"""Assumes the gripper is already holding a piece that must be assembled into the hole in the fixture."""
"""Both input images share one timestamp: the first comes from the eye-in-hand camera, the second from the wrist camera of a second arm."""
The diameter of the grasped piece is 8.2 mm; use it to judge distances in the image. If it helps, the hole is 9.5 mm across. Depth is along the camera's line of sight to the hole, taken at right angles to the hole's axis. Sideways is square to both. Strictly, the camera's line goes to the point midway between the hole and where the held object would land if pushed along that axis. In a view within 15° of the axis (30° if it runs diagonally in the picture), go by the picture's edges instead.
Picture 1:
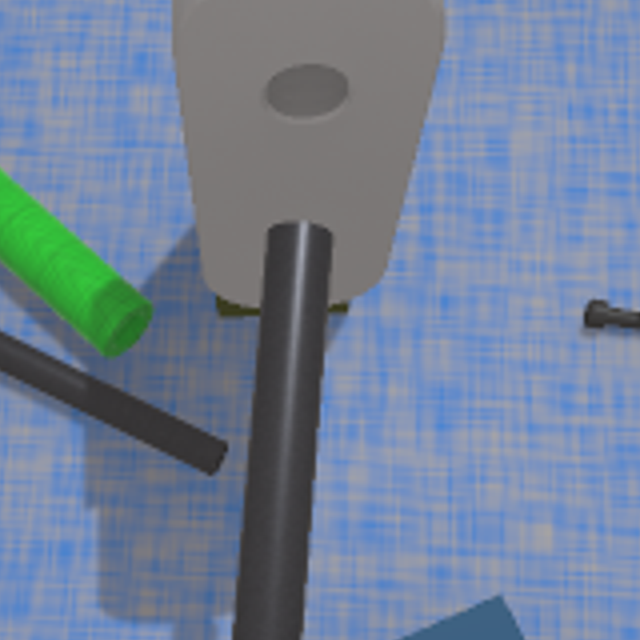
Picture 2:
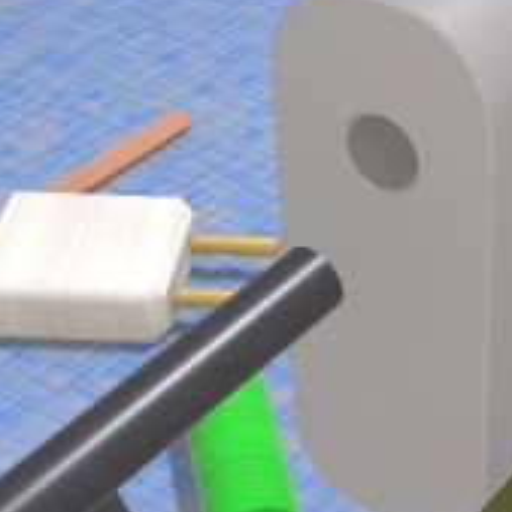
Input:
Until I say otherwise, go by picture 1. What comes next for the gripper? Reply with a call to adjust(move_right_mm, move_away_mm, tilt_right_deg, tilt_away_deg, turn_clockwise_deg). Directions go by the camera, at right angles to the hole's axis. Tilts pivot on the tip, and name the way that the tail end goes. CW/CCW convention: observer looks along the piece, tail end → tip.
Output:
adjust(1.5, -9.9, 7, -5, 0)

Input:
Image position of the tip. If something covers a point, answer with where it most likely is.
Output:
(300, 236)

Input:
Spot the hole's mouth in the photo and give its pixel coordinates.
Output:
(307, 95)

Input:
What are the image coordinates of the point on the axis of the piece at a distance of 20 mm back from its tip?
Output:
(287, 396)

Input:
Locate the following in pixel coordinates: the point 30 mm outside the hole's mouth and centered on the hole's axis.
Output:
(317, 341)

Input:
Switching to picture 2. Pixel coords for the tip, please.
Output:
(314, 277)

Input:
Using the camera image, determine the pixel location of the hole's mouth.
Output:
(379, 155)

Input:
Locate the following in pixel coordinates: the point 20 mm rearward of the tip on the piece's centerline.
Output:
(188, 379)

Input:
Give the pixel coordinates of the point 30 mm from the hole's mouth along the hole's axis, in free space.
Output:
(214, 287)

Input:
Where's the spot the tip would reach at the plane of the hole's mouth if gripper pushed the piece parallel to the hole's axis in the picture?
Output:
(374, 226)

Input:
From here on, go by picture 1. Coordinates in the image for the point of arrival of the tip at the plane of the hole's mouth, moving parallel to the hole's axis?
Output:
(296, 148)

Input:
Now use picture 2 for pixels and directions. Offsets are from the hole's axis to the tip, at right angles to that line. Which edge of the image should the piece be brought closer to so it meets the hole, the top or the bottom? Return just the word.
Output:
top

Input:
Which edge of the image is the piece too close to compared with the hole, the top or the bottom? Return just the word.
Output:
bottom
